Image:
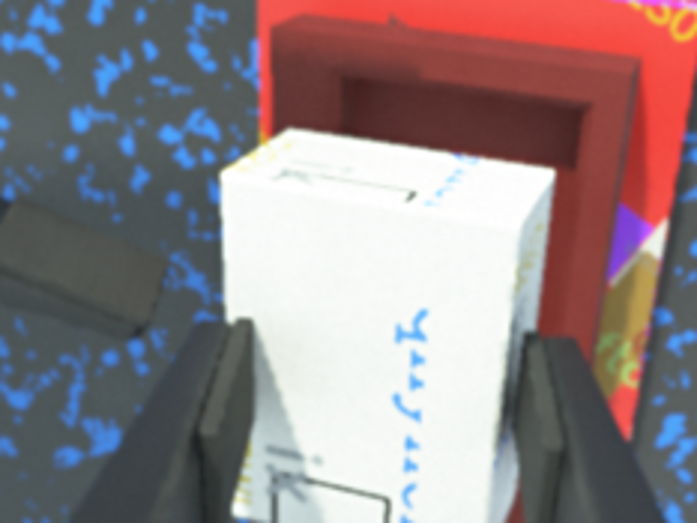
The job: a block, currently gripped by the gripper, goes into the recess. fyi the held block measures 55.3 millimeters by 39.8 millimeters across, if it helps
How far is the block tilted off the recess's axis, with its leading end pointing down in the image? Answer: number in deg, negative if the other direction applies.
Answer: 0
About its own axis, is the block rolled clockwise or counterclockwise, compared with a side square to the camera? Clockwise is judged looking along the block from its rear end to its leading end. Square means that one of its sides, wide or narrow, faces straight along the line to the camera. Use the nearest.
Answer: Counterclockwise
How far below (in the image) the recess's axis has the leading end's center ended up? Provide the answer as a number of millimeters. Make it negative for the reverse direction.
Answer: 0.8
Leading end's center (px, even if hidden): x=409, y=320
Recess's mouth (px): x=444, y=254
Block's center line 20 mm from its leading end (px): x=364, y=379
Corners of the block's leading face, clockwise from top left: x=295, y=133, x=550, y=173, x=512, y=488, x=295, y=438
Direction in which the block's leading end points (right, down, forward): [0.29, -0.43, 0.85]
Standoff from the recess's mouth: 25.9 mm
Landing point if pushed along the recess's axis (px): x=454, y=259
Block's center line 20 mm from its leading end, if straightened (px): x=364, y=379
